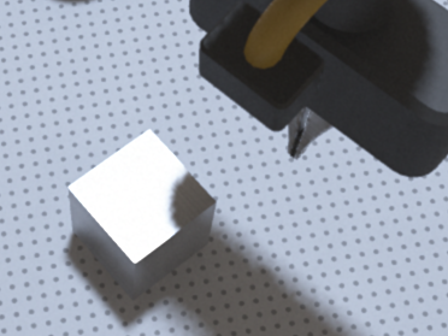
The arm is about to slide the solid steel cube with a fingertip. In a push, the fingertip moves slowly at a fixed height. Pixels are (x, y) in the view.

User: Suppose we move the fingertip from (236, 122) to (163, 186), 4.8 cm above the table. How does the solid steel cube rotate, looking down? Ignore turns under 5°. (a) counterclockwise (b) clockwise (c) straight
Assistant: c
